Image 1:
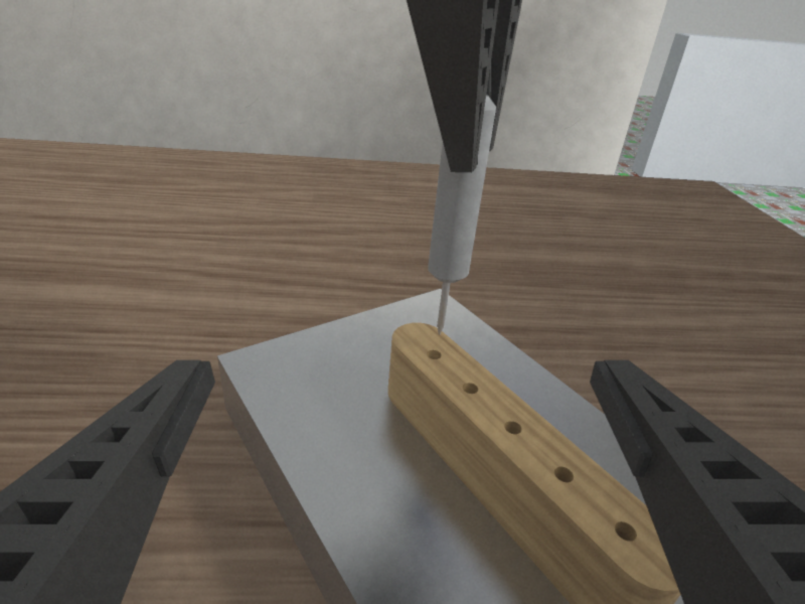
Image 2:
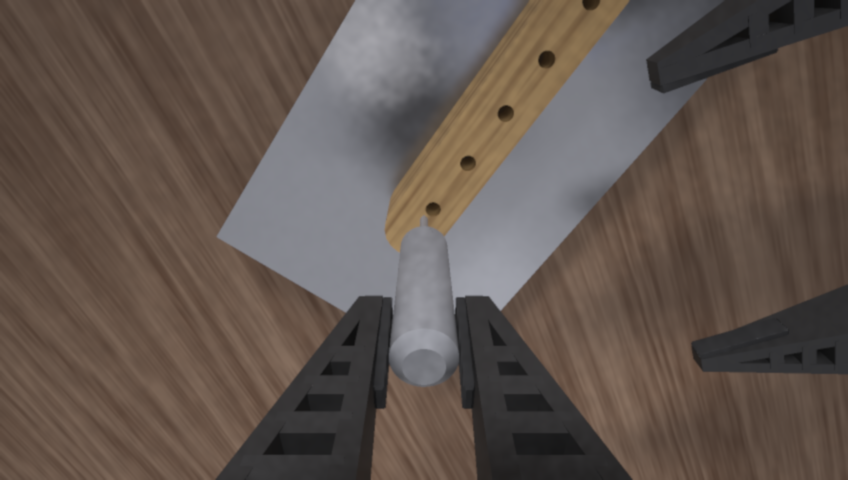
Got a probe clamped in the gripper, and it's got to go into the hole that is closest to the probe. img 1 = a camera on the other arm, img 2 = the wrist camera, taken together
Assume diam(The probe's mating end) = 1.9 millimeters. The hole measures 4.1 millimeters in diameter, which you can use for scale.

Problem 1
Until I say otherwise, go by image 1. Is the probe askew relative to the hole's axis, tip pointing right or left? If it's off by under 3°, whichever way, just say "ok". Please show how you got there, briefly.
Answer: Tip at (439, 335)
30 mm back along its center line: (453, 234)
If it were straight, that would be at (453, 234)
The difference has a component of 0.0 px left
At about 4.2 px/mm, that's 0.0 / 4.2 = 0.0 mm
Its back end leans asin(0.0 / 30) = 0° that way
Answer: ok
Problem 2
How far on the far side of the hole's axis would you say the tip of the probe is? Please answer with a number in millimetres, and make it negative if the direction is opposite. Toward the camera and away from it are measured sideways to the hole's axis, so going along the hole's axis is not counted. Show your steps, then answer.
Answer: Image 1: tip at (439, 335), hole at (434, 354)
Image 2: tip at (424, 215), hole at (433, 209)
Let g be the gap along the axis, d the offset away from image 1's camera, and s the offset to the right in image 1
s ≈ 0.6 mm
In image 1 it looks 5.4 mm out along the axis: 0.79 g + 0.62 d = 5.4
In image 2 it looks -2.4 mm across the axis (right is positive): -0.99 d - 0.16 s = -2.4
Solving: g = 5.0 mm, d = 2.3 mm
Answer: 2.3
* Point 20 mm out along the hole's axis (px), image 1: (442, 292)
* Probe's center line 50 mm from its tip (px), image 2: (424, 322)
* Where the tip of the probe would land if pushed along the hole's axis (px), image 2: (424, 209)
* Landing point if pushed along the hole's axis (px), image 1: (437, 349)
